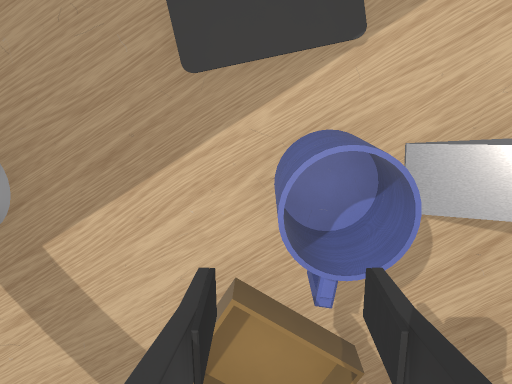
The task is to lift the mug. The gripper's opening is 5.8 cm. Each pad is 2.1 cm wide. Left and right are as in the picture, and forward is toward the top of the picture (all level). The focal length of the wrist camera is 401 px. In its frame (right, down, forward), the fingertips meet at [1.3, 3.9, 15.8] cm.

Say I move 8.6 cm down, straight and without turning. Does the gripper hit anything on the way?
No

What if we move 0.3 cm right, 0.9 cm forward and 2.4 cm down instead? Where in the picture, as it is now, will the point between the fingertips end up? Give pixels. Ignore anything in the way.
[294, 246]

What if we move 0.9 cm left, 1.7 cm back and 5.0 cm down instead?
[266, 273]

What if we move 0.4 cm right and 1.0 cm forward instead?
[300, 268]

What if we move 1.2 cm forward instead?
[290, 263]

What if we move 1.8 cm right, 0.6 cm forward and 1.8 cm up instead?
[346, 302]

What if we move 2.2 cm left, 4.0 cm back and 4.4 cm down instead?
[241, 319]

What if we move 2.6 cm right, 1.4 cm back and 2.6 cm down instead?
[342, 292]

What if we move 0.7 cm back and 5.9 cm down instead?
[282, 249]
